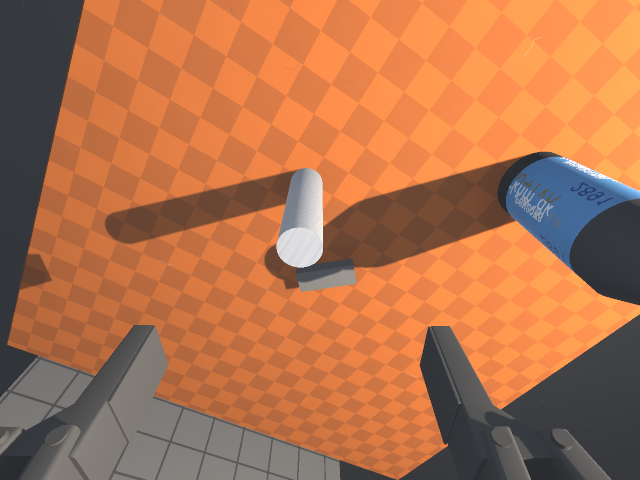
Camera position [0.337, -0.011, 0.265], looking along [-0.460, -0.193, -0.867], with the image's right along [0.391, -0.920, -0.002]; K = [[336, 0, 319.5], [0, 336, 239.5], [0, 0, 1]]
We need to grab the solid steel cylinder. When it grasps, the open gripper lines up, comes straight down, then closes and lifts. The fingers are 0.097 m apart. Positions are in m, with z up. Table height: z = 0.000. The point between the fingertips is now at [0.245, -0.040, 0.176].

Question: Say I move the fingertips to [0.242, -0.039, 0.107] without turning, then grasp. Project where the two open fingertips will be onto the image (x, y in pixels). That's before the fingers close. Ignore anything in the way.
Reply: [211, 251] and [386, 252]

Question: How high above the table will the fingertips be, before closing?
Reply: 0.107 m

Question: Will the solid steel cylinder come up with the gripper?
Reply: No

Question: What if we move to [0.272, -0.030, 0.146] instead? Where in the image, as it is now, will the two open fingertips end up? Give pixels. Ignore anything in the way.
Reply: [180, 237] and [420, 238]

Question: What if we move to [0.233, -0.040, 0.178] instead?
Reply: [155, 369] and [408, 370]

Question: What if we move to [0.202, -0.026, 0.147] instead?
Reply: [144, 348] and [339, 348]

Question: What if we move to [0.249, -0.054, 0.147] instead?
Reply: [222, 298] and [439, 299]
